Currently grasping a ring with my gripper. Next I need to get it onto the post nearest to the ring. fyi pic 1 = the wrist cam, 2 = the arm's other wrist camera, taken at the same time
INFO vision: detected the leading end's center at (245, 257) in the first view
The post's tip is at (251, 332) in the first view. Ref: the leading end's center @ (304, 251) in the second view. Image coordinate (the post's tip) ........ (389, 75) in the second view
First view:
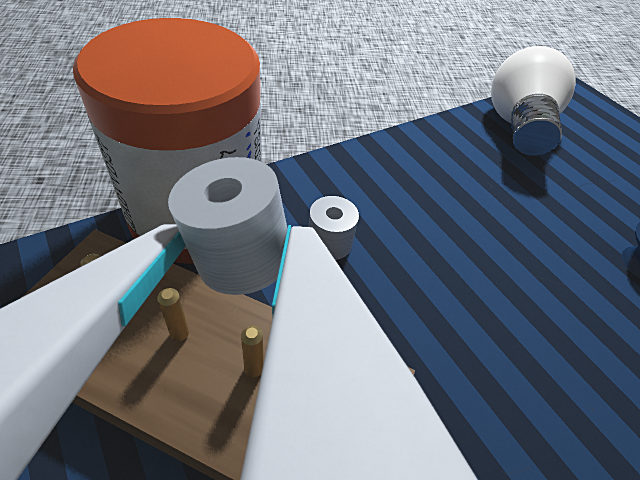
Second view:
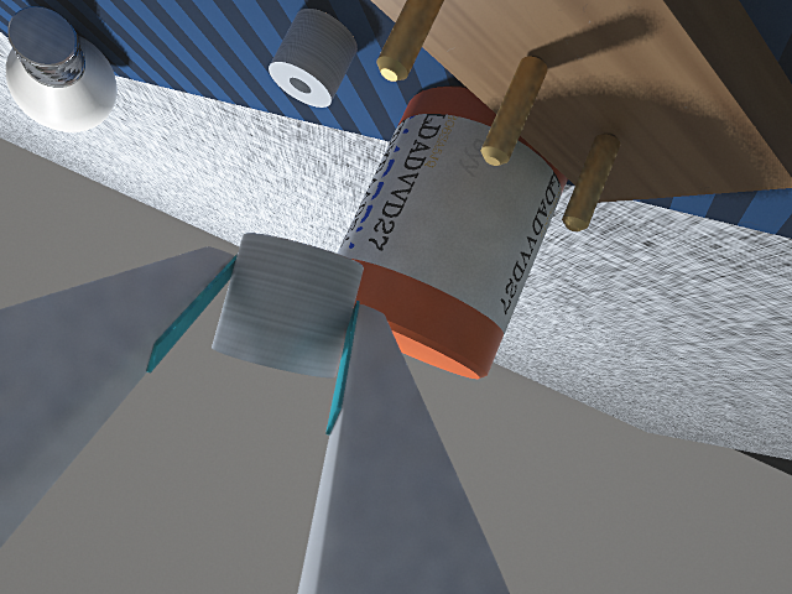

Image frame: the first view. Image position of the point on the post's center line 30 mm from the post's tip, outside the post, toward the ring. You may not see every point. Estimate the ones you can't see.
(248, 276)
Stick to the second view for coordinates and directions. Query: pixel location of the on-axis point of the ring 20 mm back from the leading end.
(276, 356)
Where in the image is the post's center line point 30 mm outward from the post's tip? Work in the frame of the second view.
(324, 207)
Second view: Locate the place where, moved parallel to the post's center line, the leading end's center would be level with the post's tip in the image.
(391, 73)
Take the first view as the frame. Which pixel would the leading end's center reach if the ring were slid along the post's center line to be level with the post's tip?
(250, 336)
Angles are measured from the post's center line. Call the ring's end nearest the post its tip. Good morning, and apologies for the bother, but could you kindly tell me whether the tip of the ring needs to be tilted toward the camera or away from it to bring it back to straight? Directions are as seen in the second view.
Away
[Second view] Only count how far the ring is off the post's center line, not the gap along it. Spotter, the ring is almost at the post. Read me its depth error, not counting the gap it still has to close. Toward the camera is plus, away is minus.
+1.1 mm
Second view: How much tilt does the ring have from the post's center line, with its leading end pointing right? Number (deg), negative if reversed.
-11
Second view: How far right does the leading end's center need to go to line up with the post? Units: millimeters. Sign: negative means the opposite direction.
-0.3
